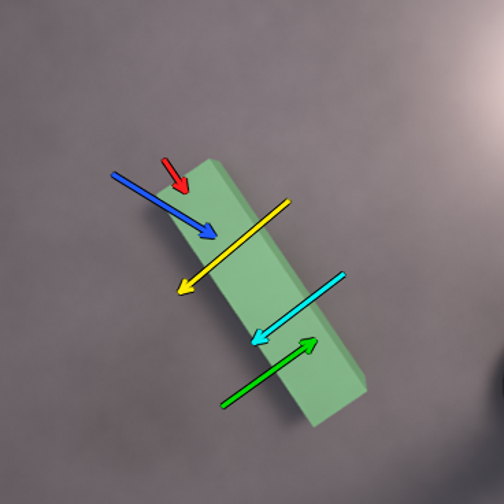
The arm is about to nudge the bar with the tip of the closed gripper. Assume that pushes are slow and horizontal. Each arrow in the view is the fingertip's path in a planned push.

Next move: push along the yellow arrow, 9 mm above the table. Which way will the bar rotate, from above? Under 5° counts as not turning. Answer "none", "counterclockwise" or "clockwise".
counterclockwise
